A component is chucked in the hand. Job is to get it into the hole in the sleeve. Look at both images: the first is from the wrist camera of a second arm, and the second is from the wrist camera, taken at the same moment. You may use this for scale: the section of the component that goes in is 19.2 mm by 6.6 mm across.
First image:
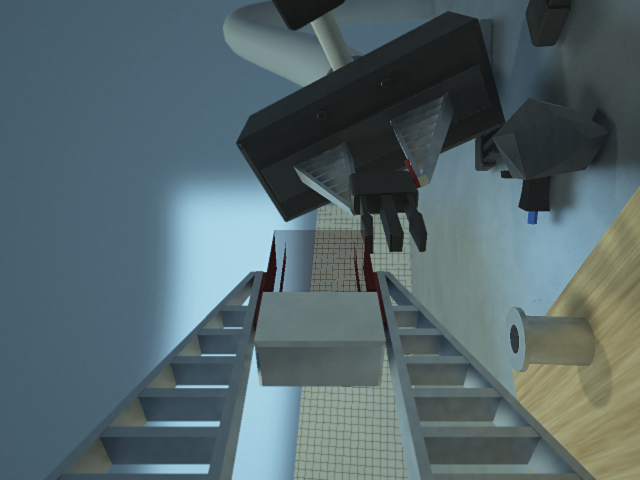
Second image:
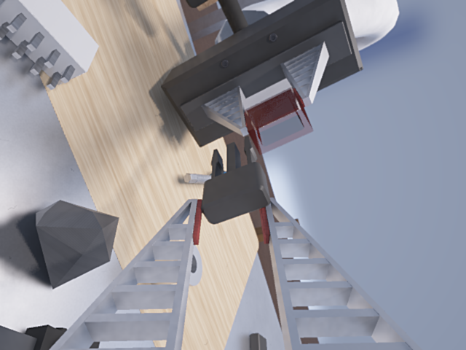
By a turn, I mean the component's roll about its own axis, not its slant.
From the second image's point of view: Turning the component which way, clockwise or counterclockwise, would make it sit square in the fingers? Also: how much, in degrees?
clockwise, 24°
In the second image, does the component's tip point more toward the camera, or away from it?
away
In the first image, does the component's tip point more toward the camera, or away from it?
toward
